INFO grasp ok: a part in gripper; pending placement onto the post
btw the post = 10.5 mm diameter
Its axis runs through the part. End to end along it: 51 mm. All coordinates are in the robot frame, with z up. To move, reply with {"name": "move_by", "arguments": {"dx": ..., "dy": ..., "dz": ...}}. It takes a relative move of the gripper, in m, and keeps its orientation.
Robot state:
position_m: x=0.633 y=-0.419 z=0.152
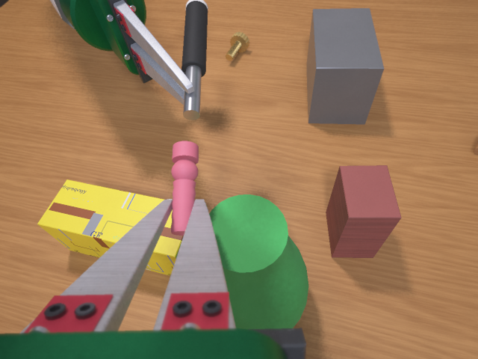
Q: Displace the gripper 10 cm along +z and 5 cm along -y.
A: {"name": "move_by", "arguments": {"dx": 0.000, "dy": -0.050, "dz": 0.100}}
